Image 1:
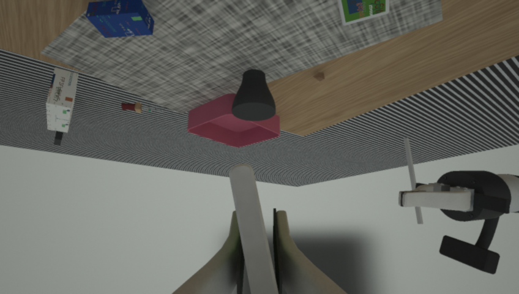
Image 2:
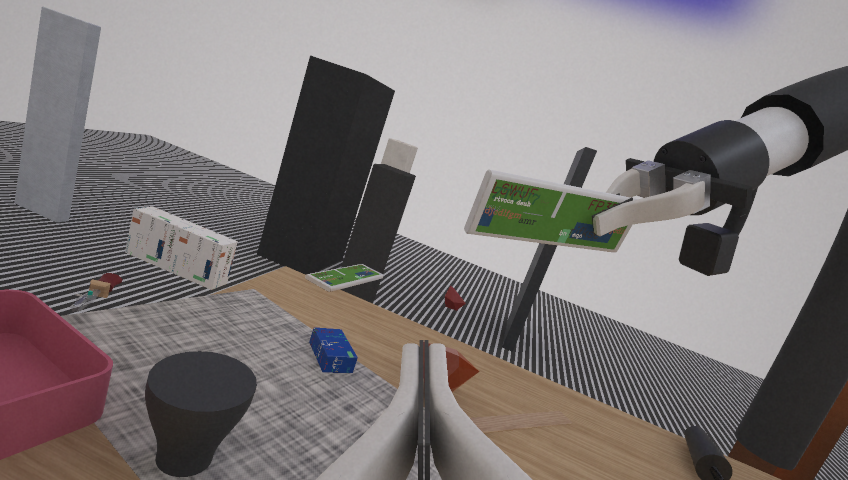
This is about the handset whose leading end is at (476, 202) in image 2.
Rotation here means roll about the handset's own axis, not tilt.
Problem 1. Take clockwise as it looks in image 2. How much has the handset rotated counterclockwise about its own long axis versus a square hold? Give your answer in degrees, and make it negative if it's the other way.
-12
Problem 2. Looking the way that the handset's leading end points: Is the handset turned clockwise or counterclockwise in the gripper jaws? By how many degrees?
12 degrees counterclockwise
